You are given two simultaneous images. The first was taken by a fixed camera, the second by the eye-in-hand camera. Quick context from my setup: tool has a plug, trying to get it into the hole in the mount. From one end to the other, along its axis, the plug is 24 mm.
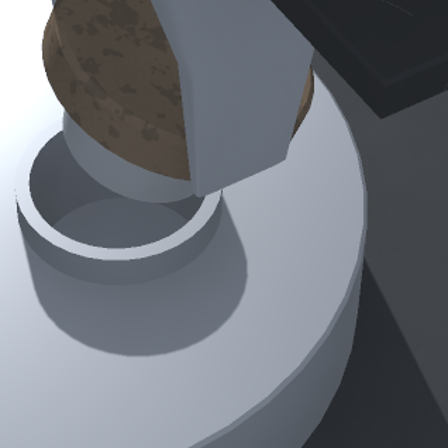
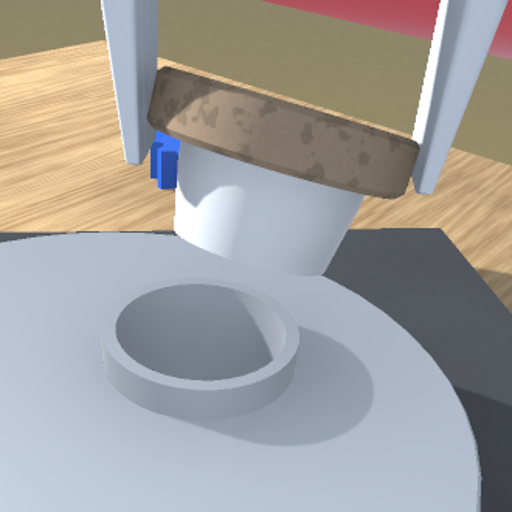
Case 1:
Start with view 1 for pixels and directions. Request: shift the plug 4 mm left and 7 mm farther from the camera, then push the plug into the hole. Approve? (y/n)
No. Tilt the plug's upper end 20° left, pivoting on its leading end. Then make that move, and push it straight in.
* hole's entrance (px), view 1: [118, 178]
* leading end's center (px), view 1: [138, 139]
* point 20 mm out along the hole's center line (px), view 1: [115, 98]
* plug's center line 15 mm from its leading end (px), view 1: [169, 79]
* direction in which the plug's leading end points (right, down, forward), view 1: [-0.31, 0.69, 0.66]
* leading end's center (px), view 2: [249, 248]
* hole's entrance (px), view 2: [201, 327]
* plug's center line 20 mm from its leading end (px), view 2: [284, 129]
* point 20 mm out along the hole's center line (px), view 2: [206, 229]
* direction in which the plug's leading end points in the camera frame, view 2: [-0.27, 0.90, 0.34]
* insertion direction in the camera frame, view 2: [-0.07, 0.79, 0.61]
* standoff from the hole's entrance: 17 mm
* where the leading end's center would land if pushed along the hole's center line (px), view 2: [242, 331]
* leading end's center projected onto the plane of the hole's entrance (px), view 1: [140, 207]
